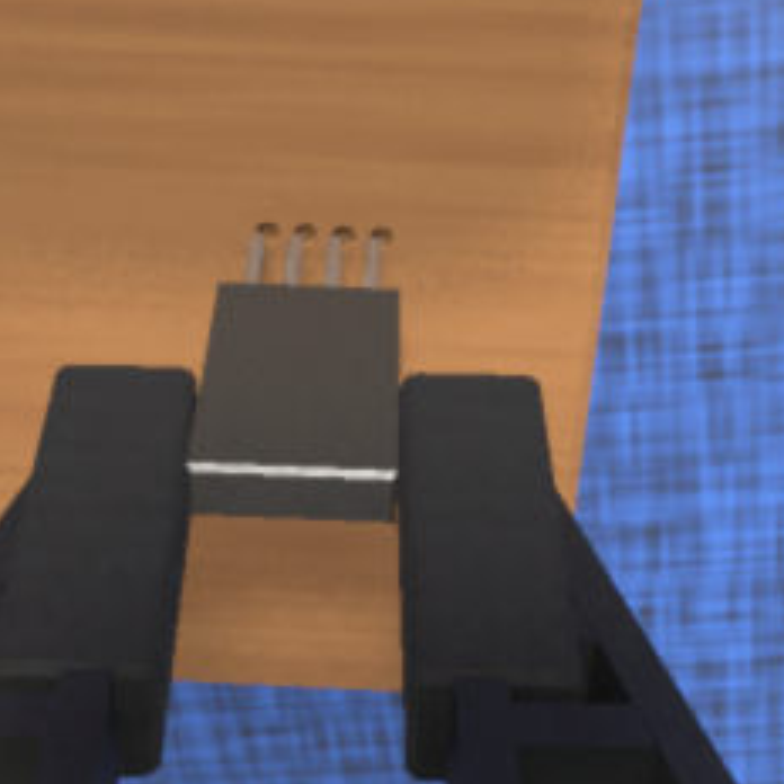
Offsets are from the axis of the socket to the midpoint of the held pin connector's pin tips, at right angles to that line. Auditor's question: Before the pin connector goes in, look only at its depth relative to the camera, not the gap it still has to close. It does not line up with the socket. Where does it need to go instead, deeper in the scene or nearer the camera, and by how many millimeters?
Deeper in the scene, 1.3 mm

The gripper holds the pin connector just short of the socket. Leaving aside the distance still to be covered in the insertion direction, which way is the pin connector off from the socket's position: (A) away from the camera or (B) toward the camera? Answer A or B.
B

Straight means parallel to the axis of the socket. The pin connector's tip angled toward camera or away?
away

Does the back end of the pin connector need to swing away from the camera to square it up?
Yes

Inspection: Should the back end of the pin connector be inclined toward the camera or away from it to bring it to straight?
The back end should be inclined 2° away from the camera.
